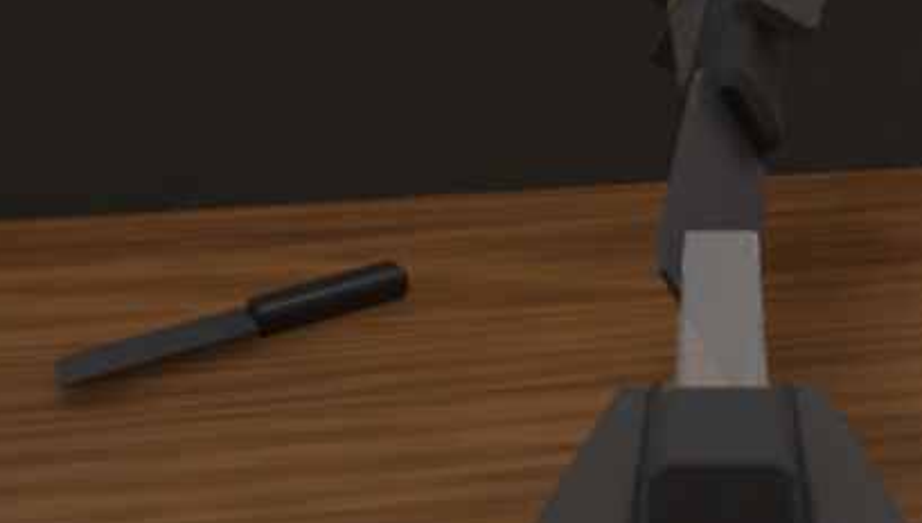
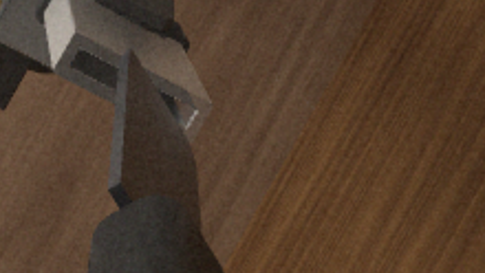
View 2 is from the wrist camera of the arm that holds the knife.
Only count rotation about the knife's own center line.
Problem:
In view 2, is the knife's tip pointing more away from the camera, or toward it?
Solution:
away
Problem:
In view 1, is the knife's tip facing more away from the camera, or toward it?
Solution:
toward
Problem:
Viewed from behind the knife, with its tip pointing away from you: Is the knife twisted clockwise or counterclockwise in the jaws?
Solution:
counterclockwise
